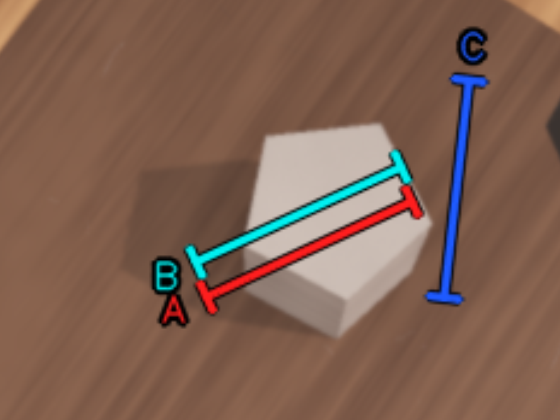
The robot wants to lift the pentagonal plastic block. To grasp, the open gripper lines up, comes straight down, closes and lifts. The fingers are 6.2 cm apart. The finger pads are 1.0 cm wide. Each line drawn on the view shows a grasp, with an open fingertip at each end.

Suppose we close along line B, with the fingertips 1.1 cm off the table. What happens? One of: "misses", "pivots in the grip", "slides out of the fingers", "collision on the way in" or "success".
success
